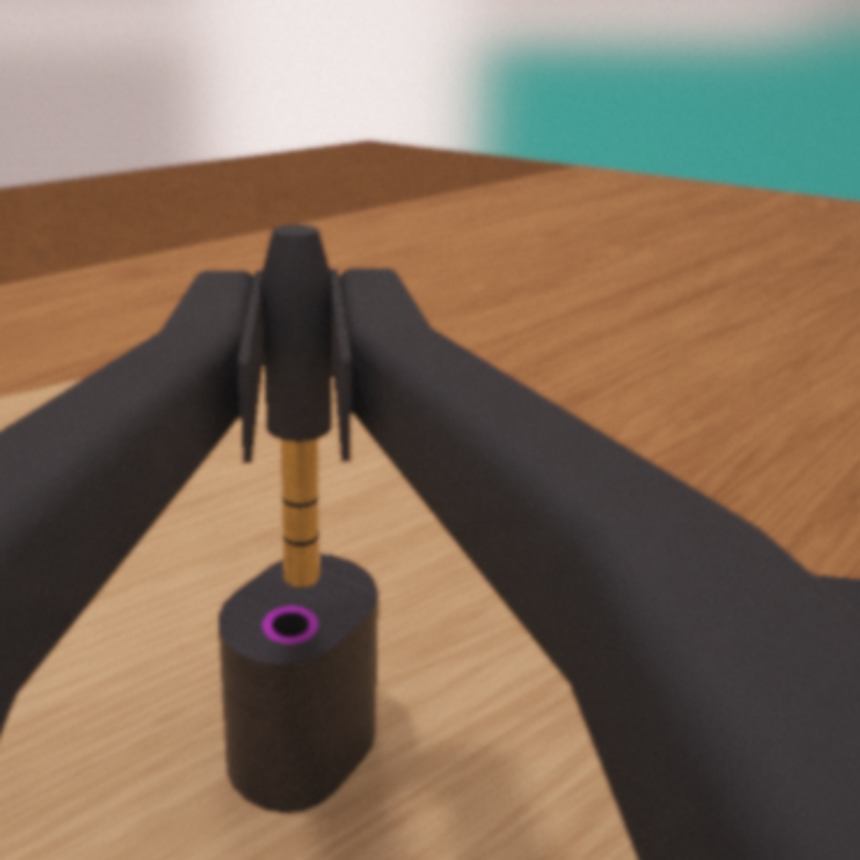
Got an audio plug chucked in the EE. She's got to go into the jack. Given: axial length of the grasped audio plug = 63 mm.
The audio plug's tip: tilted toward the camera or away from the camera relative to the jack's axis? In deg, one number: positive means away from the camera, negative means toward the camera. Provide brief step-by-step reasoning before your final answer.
If it were straight, the audio plug would be seen about 53° from end-on
It's seen about 53° from end-on
Its top leans 53 - 53 = 0°
=> 0
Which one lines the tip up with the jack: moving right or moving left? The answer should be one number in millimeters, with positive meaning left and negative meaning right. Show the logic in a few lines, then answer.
Tip at (301,580), jack at (290,624)
Gap along the axis ≈ 8.2 mm
Pushed straight in, it lands at (302,618)
Its miss has a component of 11.9 px right
Scale that way ≈ 5.6 px/mm
Offset = 11.9 / 5.6 = 2.1 mm
=> 2.1
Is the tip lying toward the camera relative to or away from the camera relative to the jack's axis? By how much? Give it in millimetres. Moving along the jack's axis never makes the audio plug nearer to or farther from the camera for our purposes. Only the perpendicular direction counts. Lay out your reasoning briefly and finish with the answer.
Tip at (301,580), jack at (290,624)
Gap along the axis ≈ 8.2 mm
Pushed straight in, it lands at (302,618)
Its miss has a component of 5.5 px away from the camera
Scale that way ≈ 3.77 px/mm
Offset = 5.5 / 3.77 = 1.5 mm
=> Away, 1.5 mm
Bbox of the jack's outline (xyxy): [271, 611, 309, 638]
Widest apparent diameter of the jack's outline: 39 px
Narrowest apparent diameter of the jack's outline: 26 px
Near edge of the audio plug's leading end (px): (301,587)
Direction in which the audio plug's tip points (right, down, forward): [0.01, 0.95, 0.32]
